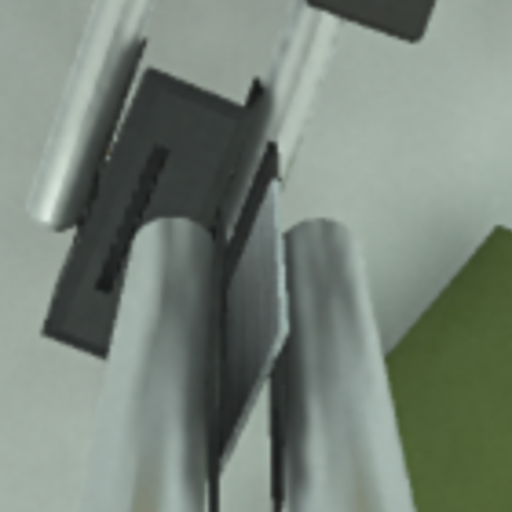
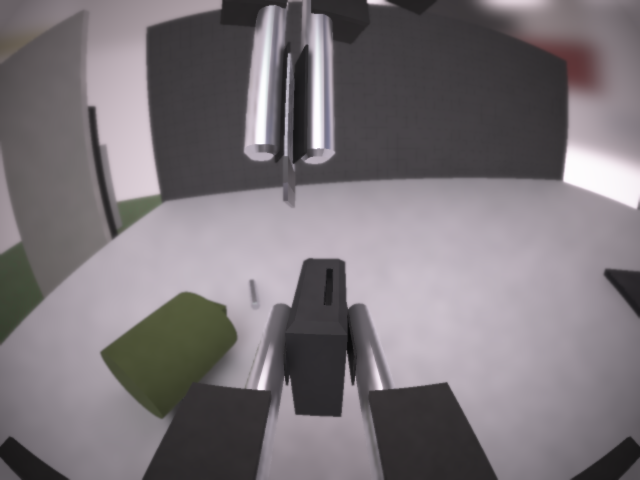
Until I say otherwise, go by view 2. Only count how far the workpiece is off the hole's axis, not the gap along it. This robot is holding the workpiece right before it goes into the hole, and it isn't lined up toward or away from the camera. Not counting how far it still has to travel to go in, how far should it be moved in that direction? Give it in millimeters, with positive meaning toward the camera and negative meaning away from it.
-7 mm
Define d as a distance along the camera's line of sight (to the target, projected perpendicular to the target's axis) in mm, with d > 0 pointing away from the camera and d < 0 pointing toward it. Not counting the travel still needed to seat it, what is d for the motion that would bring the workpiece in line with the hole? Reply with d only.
7
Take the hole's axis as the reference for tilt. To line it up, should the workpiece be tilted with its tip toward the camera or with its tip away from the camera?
Tilt it 20.0° with its tip away from the camera.
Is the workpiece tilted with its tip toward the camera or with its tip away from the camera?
It's tilted 20.0° with its tip toward the camera.
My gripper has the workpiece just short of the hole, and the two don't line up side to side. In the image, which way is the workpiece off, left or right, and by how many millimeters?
Left, 10 mm
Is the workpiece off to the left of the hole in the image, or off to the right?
It's off to the left.
